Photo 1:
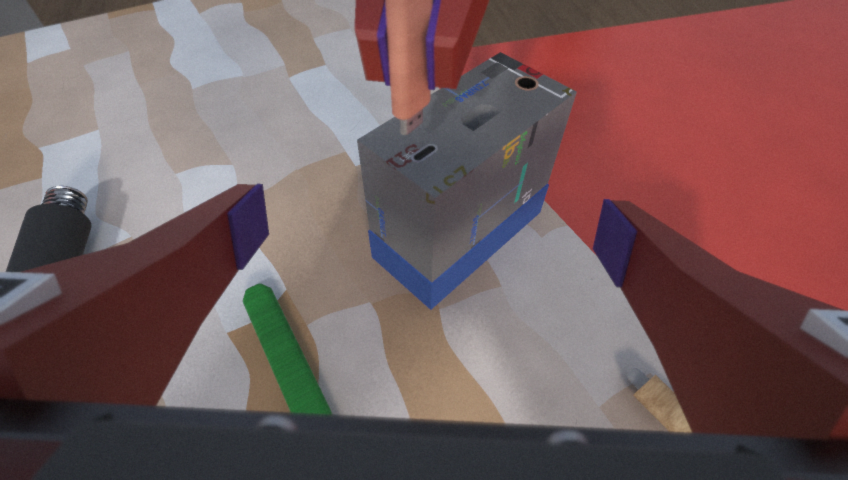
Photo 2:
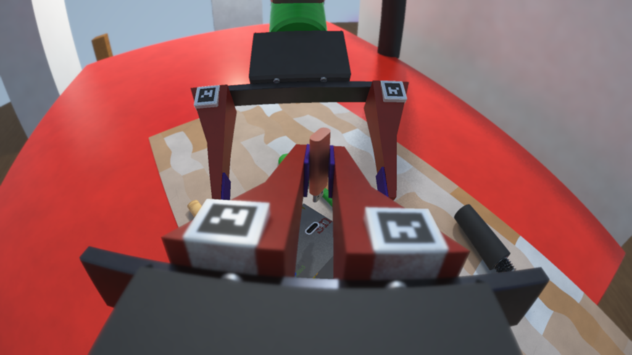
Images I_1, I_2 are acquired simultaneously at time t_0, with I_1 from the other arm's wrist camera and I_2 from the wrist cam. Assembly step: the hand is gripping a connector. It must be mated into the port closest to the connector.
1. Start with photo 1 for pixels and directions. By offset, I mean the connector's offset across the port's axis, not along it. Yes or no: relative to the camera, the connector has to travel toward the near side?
No
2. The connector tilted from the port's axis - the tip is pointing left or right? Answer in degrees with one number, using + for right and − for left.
0
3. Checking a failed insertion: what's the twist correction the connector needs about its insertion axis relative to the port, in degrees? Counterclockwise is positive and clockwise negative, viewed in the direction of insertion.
-6°
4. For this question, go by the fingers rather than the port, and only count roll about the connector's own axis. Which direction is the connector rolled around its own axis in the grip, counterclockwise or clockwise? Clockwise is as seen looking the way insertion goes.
Clockwise
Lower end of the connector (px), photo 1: (411, 127)
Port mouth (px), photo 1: (424, 153)
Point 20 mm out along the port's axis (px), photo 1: (425, 100)
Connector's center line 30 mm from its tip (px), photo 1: (409, 25)
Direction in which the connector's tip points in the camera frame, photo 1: [-0.01, 0.58, 0.81]
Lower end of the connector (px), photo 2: (318, 197)
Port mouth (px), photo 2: (312, 228)
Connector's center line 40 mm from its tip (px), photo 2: (320, 135)
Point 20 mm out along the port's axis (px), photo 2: (312, 204)
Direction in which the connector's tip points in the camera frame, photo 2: [-0.02, 0.75, 0.66]
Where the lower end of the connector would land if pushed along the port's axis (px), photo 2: (317, 217)
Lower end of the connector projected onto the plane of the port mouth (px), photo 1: (412, 169)
